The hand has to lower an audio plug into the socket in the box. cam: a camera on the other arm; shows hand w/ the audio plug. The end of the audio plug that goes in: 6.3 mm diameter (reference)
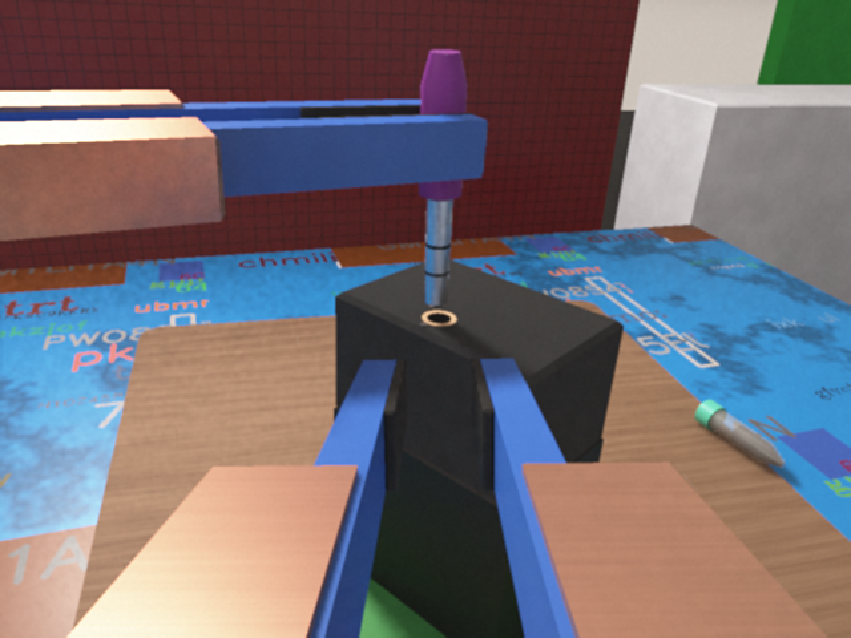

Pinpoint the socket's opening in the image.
(439, 318)
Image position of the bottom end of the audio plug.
(435, 303)
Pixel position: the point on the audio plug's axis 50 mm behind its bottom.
(443, 109)
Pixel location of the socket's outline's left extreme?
(426, 317)
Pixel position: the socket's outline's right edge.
(451, 318)
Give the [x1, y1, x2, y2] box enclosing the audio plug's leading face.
[427, 299, 444, 307]
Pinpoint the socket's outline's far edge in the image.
(439, 312)
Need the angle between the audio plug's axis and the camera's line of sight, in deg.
63 deg
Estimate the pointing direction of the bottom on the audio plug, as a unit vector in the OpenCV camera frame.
[-0.03, 0.88, 0.47]
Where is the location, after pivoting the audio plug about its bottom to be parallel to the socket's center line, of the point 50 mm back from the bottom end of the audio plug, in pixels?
(448, 108)
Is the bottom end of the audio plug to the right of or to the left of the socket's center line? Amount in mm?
left, 1.1 mm
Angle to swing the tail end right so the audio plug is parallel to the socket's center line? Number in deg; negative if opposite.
1
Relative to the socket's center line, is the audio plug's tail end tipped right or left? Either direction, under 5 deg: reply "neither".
neither
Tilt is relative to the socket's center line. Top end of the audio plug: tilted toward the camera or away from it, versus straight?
Toward
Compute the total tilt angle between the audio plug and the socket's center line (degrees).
2 deg
